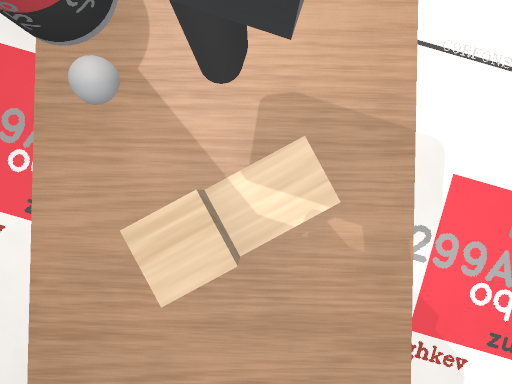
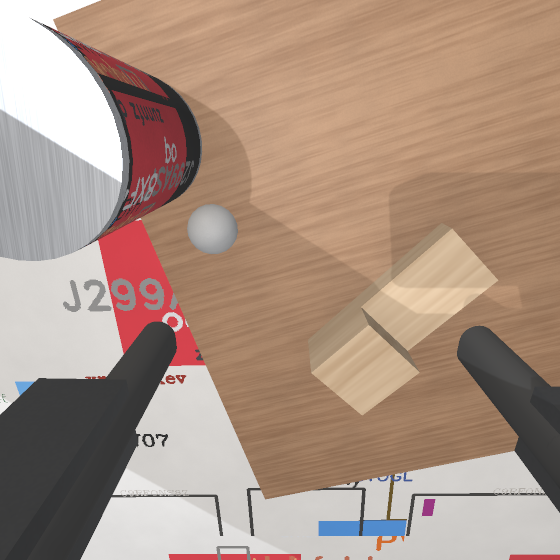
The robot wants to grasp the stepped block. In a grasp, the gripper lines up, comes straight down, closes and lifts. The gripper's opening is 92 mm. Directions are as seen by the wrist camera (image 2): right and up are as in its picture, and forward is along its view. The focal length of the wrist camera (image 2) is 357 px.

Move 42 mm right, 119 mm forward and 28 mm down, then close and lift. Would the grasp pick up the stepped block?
Yes.
